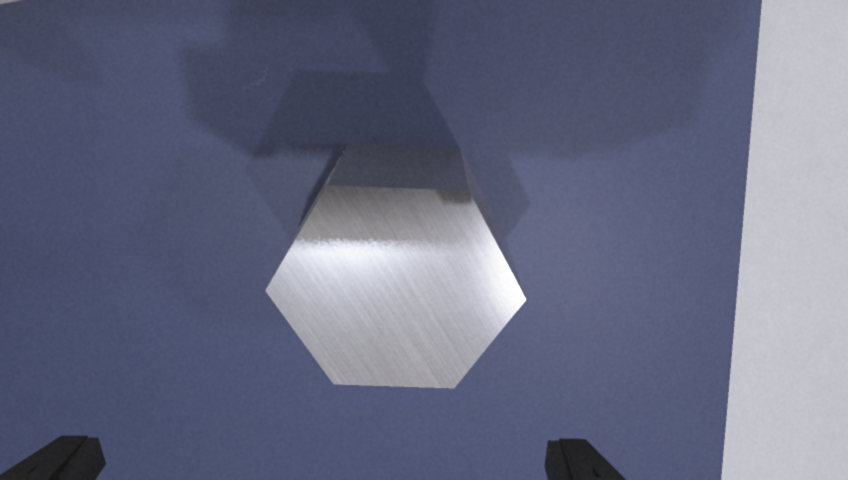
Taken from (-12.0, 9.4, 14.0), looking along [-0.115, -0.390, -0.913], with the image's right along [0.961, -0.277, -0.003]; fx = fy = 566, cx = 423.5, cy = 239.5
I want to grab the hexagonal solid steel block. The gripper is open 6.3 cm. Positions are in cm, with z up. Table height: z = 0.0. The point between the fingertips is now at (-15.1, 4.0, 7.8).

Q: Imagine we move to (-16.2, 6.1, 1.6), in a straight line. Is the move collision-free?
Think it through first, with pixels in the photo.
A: Path of the gripper's tip: (324, 450) to (292, 192)
Height above the table: 7.8 cm to 1.6 cm
After 4.9 cm, a finger hits the hexagonal solid steel block at (456, 231).
Answer: No

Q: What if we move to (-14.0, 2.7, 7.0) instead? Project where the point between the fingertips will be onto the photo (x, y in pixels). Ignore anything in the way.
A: (423, 457)
